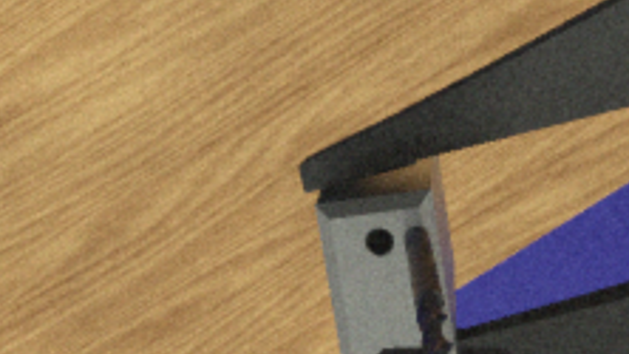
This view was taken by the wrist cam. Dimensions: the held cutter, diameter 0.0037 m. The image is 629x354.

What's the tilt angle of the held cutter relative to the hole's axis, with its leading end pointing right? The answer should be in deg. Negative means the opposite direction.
-4

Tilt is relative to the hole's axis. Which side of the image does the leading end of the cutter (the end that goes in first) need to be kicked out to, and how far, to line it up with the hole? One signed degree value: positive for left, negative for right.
-4°

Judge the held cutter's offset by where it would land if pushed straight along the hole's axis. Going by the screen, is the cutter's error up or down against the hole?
The error is up on the screen.

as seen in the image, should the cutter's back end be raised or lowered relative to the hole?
it should be raised.
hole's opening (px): [379, 242]
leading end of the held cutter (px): [416, 237]
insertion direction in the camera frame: [-0.05, -0.26, 0.96]
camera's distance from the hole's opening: 20.0 cm
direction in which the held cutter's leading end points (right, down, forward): [-0.13, -0.31, 0.94]
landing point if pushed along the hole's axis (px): [417, 231]
